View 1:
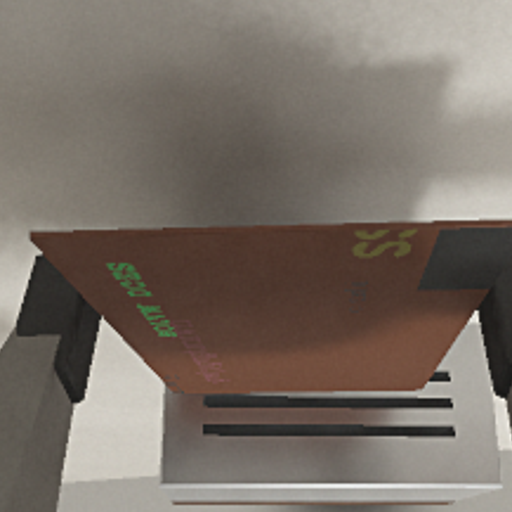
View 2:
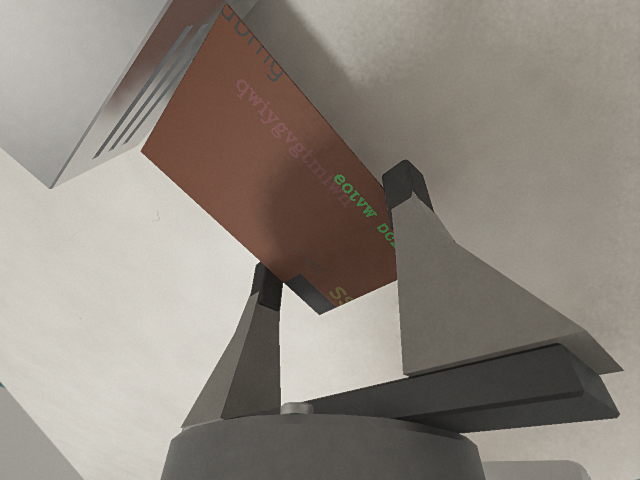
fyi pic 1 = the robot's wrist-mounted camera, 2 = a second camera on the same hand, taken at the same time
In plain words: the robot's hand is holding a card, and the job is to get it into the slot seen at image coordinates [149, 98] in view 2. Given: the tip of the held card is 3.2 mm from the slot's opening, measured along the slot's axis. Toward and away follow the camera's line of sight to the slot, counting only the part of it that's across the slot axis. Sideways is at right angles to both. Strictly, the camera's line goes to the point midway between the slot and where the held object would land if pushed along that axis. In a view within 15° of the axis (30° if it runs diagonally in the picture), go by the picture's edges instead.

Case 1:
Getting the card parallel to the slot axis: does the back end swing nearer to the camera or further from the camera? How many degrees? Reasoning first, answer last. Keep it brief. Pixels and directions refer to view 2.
If it were straight, the card would be seen about 77° from end-on
It's seen about 72° from end-on
Its back end leans 77 - 72 = 5° nearer to the camera, so its tip points further from the camera
Final answer: Further, 5 degrees
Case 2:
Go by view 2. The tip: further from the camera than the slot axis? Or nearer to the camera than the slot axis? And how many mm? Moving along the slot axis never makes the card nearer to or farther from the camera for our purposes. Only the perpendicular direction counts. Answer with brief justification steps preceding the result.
View 2: tip at (175,90), slot at (149,98)
View 1: tip at (297,390), slot at (329,402)
Let g be the gap along the axis, d the offset away from view 2's camera, and s the offset to the right in view 2
s ≈ 6.9 mm
In view 2 it looks 2.2 mm out along the axis: 0.97 g + 0.25 d - 0.01 s = 2.2
In view 1 it looks -1.4 mm out along the axis: 0.24 g + 0.96 d + 0.12 s = -1.4
Solving: g = 3.1 mm, d = -3.1 mm
Final answer: Nearer, 3.1 mm
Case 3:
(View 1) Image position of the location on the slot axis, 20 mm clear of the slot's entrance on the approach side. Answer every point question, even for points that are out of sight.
(341,381)
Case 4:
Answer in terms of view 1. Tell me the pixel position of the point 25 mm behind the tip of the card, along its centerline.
(293,363)
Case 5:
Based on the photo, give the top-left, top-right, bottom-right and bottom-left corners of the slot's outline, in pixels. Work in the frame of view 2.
(202,24), (208,24), (113,149), (107,152)
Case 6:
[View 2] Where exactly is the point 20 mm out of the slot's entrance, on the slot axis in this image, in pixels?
(202,156)
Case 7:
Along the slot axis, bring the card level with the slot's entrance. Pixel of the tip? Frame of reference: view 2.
(167,80)
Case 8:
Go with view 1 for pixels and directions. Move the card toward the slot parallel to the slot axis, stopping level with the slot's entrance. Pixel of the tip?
(295,393)
